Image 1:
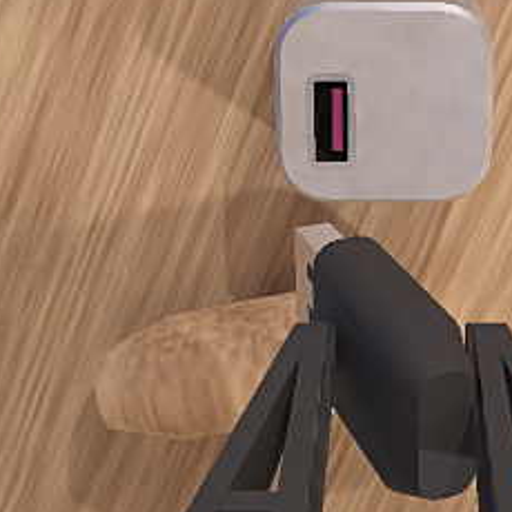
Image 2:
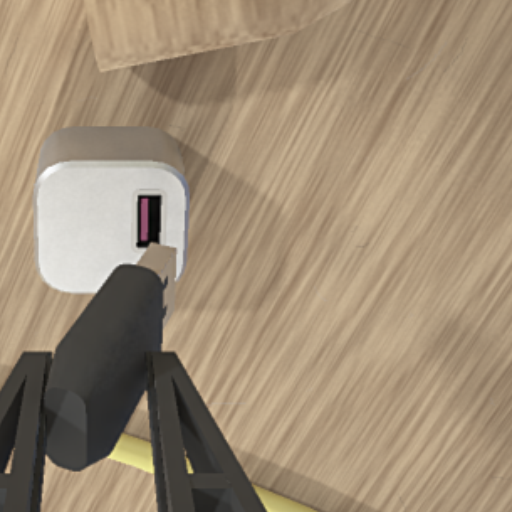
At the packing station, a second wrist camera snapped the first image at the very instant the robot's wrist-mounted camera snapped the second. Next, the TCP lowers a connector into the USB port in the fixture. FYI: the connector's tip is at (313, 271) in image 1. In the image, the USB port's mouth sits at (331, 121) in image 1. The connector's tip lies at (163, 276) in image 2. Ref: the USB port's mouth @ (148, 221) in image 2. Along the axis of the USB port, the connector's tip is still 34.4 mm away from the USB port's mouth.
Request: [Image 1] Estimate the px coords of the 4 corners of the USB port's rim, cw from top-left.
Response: (313, 80), (347, 80), (348, 161), (314, 161)
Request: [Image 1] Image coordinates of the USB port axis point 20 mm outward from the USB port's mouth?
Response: (322, 167)
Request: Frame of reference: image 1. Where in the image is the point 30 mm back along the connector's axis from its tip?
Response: (410, 391)
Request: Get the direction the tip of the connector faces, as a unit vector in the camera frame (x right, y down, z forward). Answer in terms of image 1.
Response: [-0.38, -0.18, 0.91]
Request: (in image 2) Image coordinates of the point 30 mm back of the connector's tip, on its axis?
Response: (91, 388)
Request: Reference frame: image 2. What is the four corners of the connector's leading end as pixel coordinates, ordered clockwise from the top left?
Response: (150, 241), (177, 246), (175, 310), (149, 304)
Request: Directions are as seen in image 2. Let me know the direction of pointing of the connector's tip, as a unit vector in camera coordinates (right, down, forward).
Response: [0.38, -0.34, 0.86]
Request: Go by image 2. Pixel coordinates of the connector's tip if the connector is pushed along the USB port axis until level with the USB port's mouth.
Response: (151, 186)
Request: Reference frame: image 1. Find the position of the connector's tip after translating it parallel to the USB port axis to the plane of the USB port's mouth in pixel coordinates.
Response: (330, 172)
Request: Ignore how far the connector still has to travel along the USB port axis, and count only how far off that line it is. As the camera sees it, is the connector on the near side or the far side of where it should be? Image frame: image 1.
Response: the far side
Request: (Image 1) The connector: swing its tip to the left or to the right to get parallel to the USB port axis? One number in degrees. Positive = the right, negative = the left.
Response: 22
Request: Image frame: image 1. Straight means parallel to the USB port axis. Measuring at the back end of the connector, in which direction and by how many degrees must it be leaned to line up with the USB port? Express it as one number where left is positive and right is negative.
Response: +22°
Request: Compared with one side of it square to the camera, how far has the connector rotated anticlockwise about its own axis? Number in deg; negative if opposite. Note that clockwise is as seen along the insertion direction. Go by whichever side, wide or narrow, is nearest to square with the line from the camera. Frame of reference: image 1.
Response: -34
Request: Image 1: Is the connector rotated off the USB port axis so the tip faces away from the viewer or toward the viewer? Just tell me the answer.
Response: Away
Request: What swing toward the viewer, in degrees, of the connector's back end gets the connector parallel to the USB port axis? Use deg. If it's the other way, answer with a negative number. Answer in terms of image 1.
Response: -5
